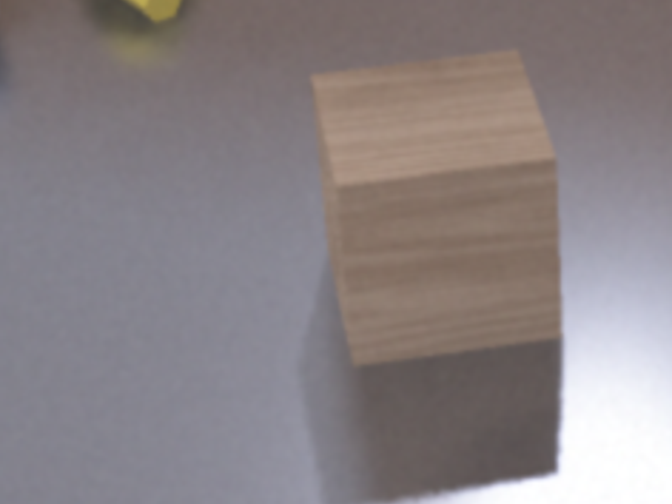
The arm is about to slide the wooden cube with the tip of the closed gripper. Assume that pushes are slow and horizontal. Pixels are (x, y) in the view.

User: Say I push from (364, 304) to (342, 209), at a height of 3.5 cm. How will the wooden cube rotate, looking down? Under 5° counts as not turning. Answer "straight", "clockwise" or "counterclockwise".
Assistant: clockwise
